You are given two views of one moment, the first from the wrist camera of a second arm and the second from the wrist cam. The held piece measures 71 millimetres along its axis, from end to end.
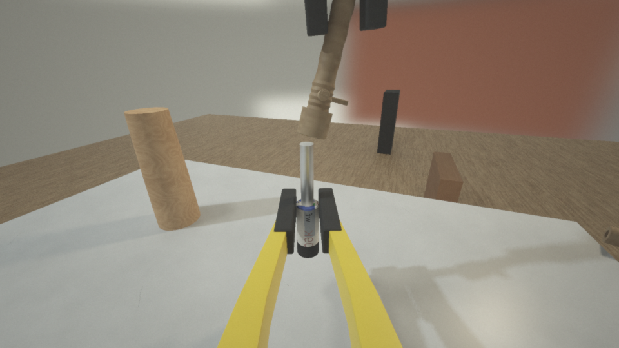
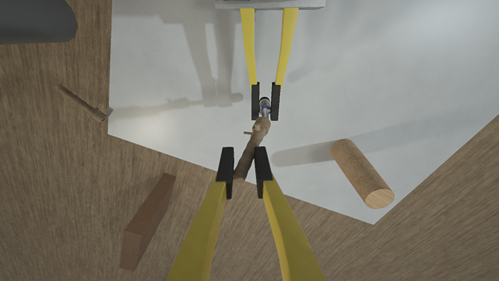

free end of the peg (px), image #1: [306, 143]
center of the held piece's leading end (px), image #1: [311, 135]
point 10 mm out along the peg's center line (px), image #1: [306, 124]
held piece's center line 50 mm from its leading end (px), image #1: [339, 21]
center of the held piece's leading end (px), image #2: [263, 123]
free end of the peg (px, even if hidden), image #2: [265, 123]
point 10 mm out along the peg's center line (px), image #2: [265, 128]
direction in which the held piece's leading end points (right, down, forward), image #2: [0.29, -0.60, 0.75]
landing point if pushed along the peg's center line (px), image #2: [263, 121]
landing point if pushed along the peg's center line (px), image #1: [311, 145]
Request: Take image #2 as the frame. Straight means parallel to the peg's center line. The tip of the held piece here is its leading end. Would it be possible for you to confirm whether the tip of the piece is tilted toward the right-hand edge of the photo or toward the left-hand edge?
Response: It is tilted toward the right-hand edge.
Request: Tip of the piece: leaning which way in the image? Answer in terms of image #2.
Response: Right
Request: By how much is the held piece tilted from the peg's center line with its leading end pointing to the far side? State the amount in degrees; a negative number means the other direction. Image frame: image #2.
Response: -8.6
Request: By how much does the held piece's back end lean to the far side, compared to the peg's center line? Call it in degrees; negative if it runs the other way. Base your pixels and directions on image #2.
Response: 8.6
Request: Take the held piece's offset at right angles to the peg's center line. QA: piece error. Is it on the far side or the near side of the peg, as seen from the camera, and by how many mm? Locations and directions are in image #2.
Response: Near side, 3 mm
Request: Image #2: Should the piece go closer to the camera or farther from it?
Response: Farther
